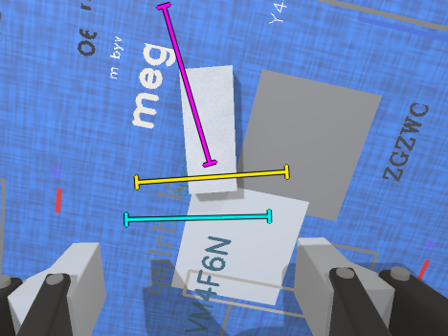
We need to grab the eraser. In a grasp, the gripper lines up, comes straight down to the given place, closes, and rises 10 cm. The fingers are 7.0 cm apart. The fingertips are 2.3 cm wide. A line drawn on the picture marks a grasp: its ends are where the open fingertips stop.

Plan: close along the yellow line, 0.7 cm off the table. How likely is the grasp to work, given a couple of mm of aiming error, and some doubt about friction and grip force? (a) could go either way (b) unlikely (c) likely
c
